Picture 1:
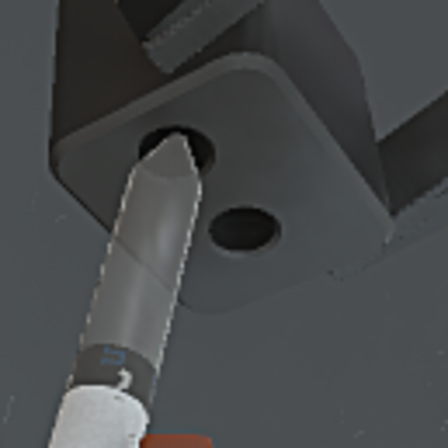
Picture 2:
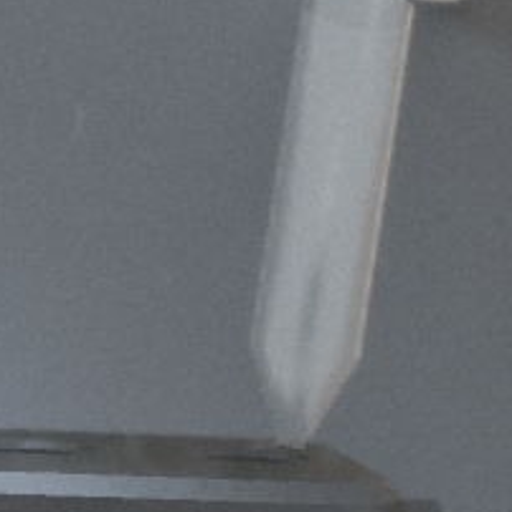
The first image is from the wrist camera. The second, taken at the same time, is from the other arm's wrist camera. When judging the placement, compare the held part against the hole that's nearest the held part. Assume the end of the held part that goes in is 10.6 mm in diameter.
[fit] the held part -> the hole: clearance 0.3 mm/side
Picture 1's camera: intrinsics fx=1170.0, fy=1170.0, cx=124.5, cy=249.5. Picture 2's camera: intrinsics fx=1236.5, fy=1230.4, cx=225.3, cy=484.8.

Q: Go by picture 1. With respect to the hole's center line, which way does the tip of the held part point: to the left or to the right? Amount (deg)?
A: right, 12 deg

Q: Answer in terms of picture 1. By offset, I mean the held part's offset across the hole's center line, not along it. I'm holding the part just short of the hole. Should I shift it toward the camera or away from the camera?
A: I should shift it away from the camera.

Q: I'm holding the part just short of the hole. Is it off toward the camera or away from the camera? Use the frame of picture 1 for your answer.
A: It's off toward the camera.

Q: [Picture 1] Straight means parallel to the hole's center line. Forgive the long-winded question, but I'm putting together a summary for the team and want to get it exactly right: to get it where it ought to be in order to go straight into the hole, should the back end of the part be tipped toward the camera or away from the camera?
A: Away

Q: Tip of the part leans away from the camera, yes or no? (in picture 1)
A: Yes

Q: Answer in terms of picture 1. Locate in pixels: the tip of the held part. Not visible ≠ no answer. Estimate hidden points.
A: (177, 140)

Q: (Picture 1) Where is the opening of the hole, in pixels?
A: (174, 156)

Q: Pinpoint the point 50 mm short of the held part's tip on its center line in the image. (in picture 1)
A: (105, 407)

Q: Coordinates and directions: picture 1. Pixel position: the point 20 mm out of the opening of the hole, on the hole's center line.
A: (178, 253)

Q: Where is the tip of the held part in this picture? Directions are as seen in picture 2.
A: (288, 448)

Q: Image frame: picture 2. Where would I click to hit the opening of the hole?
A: (249, 454)

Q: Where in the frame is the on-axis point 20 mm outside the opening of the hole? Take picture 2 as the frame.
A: (260, 248)

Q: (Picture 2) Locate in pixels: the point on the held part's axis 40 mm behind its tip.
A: (351, 46)

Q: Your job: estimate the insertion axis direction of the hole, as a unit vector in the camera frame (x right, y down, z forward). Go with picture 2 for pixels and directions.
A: [-0.05, 0.99, 0.13]

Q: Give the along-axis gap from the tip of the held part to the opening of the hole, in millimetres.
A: 1.0 mm

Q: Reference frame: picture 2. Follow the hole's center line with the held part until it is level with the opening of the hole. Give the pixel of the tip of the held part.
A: (288, 458)

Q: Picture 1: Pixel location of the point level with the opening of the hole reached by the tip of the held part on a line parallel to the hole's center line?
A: (177, 136)

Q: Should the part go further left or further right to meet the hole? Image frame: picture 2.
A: left

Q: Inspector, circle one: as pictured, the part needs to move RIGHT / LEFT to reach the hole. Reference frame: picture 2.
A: Left
